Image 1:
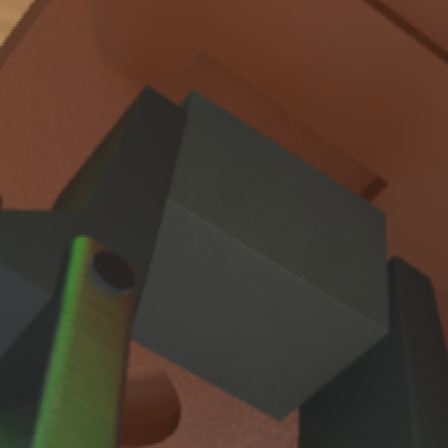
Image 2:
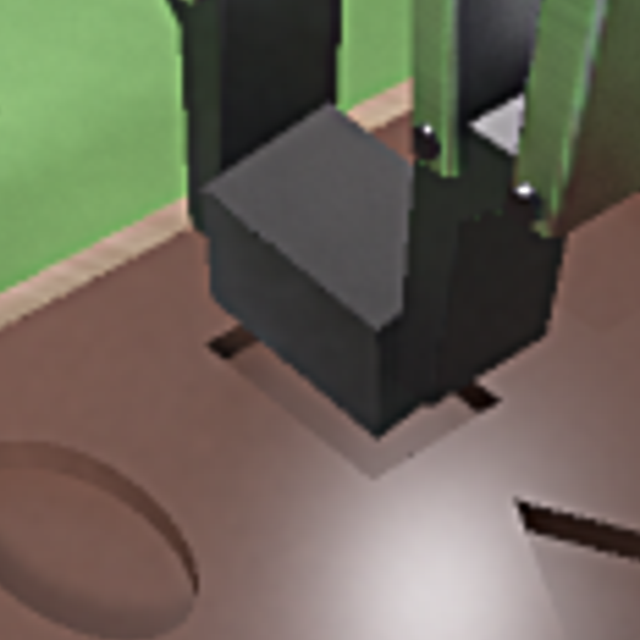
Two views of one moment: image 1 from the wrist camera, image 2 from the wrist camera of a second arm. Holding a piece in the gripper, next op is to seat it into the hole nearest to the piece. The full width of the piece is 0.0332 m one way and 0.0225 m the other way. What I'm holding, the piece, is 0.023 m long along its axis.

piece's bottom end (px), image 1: x=244, y=200
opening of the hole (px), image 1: x=248, y=174
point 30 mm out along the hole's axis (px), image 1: x=233, y=296
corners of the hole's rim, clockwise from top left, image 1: x=202, y=50, x=389, y=183, x=290, y=286, x=108, y=164
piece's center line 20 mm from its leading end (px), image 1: x=229, y=304
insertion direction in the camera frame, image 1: [0.04, -0.41, 0.91]
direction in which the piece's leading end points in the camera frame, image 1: [0.07, -0.54, 0.84]
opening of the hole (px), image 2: x=351, y=372
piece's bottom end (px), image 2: x=354, y=324
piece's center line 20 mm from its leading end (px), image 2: x=352, y=225
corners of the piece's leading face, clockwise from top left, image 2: x=211, y=300, x=332, y=215, x=501, y=349, x=376, y=441
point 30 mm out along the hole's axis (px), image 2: x=361, y=202
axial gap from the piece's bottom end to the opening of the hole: 8 mm
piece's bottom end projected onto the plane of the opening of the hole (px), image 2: x=351, y=369
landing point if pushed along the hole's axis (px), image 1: x=247, y=171

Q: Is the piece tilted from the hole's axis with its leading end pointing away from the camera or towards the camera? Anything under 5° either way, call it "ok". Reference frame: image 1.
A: towards

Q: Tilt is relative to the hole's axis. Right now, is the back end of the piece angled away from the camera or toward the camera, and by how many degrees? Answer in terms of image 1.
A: Away from the camera, 9 degrees

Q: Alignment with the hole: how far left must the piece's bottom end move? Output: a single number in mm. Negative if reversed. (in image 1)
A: 0

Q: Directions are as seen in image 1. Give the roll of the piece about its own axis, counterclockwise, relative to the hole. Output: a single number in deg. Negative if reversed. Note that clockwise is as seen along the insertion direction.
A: 0

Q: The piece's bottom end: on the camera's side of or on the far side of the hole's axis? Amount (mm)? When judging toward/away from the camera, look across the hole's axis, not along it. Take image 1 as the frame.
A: 0 mm

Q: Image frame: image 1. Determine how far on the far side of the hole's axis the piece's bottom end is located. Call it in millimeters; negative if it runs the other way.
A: 0

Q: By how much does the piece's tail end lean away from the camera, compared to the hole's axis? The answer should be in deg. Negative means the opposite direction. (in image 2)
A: -8

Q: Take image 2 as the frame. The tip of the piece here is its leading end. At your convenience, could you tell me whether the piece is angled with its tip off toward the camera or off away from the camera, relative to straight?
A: Away

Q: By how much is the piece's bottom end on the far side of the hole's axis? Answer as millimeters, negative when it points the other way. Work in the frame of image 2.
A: 1

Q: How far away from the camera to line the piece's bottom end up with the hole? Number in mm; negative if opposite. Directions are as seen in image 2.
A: -1
